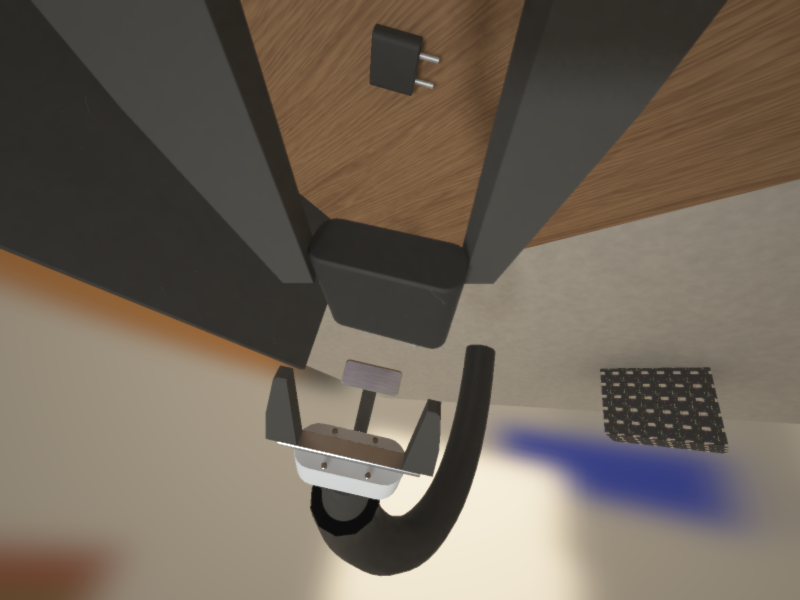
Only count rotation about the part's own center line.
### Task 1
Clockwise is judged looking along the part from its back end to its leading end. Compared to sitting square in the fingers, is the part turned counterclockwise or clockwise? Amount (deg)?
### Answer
Clockwise, 16.0°

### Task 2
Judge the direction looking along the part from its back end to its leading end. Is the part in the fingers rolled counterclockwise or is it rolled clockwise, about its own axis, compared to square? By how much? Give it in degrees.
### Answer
Clockwise, 16.0°
